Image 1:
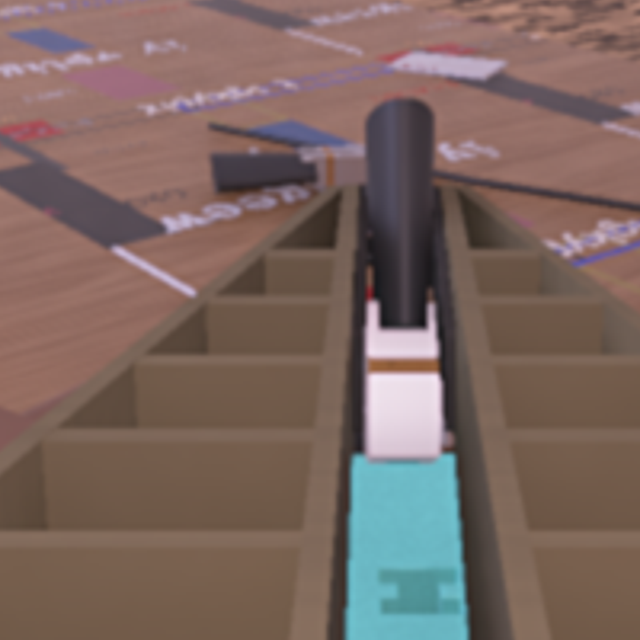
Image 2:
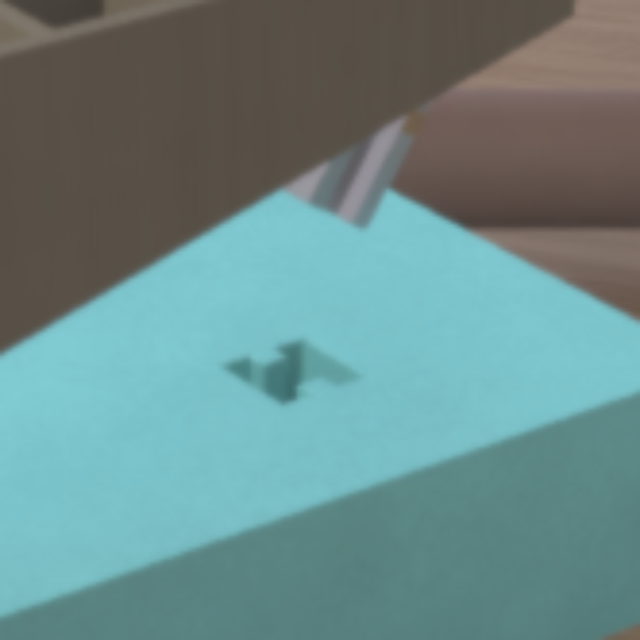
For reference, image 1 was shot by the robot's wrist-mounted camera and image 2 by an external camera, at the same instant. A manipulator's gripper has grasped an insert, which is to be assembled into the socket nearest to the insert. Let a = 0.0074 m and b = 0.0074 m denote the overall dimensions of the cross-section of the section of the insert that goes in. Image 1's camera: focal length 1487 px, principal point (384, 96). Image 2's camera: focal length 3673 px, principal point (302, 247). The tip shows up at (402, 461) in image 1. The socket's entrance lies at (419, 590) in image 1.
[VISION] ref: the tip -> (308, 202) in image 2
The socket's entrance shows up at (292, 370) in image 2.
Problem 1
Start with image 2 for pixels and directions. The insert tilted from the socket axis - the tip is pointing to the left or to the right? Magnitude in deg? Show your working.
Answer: Tip at (308, 202)
10 mm back along its center line: (364, 91)
If it were straight, that would be at (309, 87)
The difference has a component of 55.2 px to the right
At about 12.47 px/mm, that's 55.2 / 12.47 = 4.4 mm
Its top leans asin(4.4 / 10) = 26° that way, so its tip points to the left
=> Left, 26 deg
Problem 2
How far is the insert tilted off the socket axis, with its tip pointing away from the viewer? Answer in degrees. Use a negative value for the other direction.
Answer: -22
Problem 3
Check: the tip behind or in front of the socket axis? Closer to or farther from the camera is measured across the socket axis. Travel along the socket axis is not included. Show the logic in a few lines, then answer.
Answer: Image 2: tip at (308, 202), socket at (292, 370)
Image 1: tip at (402, 461), socket at (419, 590)
Let g be the gap along the axis, d the offset away from image 2's camera, and s the offset to the right in image 2
s ≈ 1.1 mm
In image 2 it looks 13.6 mm out along the axis: 0.89 g + 0.45 d = 13.6
In image 1 it looks -1.9 mm across the axis (right is positive): -0.82 d + 0.57 s = -1.9
Solving: g = 13.7 mm, d = 3.1 mm
=> Behind
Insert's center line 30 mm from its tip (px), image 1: (400, 186)
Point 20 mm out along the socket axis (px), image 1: (421, 419)
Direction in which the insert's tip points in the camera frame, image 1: [0.01, 0.95, -0.32]
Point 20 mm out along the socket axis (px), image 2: (295, 145)
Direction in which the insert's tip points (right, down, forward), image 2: [-0.46, 0.89, 0.04]
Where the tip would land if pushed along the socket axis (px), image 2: (306, 354)
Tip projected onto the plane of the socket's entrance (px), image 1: (402, 575)
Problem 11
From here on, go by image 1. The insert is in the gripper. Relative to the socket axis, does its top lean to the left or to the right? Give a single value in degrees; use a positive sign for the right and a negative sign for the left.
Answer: -1
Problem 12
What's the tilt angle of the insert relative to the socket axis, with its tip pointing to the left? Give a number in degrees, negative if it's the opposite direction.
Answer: -1
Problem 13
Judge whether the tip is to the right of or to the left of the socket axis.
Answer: Left
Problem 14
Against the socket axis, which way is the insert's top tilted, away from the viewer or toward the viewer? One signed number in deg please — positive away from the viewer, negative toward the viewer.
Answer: 34
